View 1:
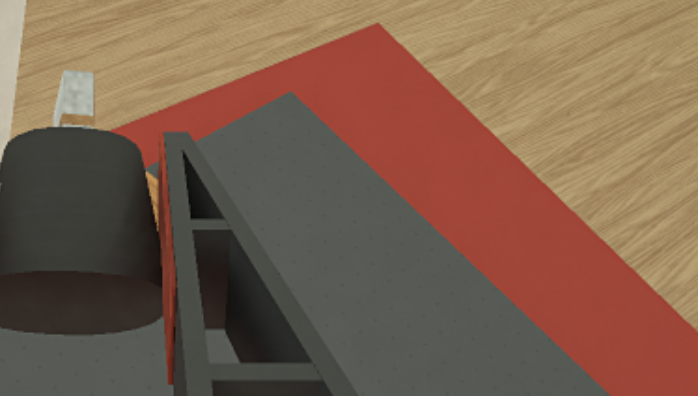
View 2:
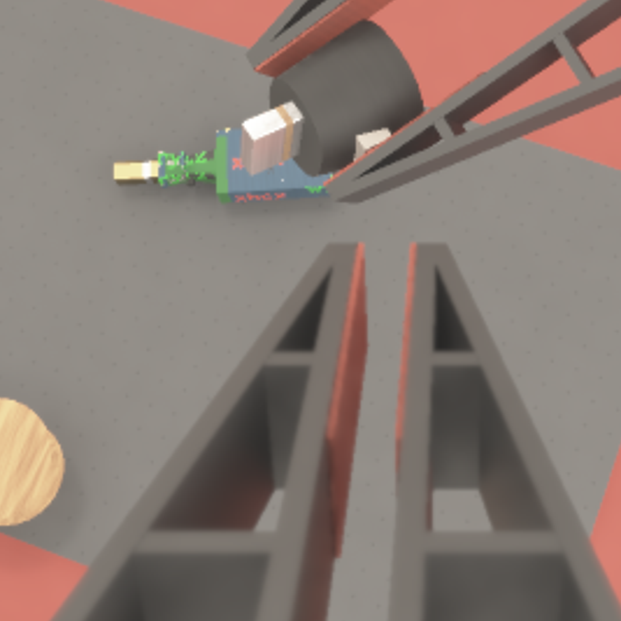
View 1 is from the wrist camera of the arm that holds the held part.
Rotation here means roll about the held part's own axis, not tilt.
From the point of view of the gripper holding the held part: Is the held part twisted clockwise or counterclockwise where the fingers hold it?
Clockwise
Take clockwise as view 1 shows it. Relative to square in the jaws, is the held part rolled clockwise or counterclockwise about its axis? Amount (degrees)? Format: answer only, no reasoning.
Clockwise, 9.9 degrees
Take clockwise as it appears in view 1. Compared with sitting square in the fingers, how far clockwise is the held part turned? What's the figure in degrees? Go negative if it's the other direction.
+9.9
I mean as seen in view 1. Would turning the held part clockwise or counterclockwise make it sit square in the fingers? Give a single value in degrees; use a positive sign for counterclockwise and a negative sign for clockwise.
+9.9
